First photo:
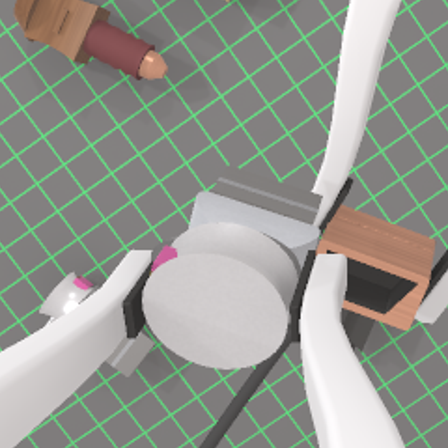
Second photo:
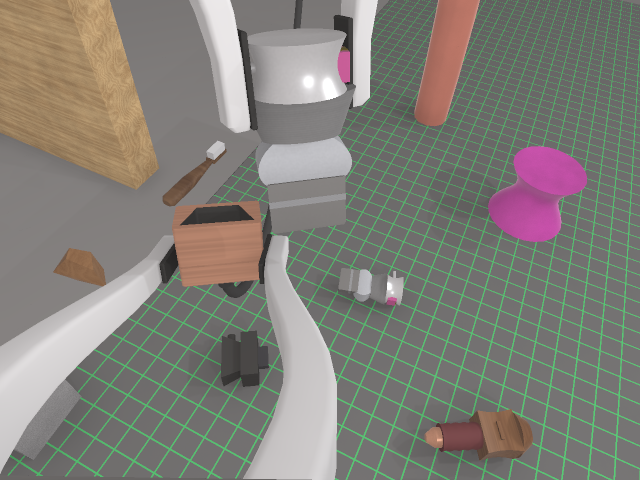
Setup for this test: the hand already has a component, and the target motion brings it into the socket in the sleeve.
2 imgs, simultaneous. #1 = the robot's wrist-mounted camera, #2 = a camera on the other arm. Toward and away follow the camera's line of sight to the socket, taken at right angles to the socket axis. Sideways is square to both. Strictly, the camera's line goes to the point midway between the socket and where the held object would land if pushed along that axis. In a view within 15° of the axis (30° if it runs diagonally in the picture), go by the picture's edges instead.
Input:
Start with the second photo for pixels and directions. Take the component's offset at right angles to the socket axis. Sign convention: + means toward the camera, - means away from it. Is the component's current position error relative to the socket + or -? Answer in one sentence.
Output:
The error is +.
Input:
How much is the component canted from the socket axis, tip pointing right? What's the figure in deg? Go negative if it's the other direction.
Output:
3
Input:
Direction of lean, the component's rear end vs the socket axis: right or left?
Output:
Left
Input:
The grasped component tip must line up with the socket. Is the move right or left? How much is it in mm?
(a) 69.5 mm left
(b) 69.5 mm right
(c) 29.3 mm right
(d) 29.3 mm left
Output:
d
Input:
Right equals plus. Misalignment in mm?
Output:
29.3 mm
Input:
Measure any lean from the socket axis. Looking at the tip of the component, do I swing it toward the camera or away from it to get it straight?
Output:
Toward
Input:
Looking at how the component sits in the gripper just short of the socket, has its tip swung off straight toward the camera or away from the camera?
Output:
Its tip has swung 2° away from the camera.
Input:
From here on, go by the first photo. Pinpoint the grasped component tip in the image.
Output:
[270, 200]
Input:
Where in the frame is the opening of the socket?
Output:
[365, 286]
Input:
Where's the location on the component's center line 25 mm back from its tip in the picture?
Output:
[249, 243]
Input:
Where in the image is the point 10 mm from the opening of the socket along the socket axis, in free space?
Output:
[359, 305]
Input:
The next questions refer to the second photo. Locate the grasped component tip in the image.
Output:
[306, 220]
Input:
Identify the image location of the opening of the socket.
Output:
[217, 214]
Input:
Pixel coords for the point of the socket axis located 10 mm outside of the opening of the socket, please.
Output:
[214, 187]
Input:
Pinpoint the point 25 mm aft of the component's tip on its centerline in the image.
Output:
[302, 148]
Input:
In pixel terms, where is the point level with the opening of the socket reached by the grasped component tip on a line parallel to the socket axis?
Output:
[306, 228]
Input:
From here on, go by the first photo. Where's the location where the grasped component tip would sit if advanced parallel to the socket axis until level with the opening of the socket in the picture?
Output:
[273, 195]
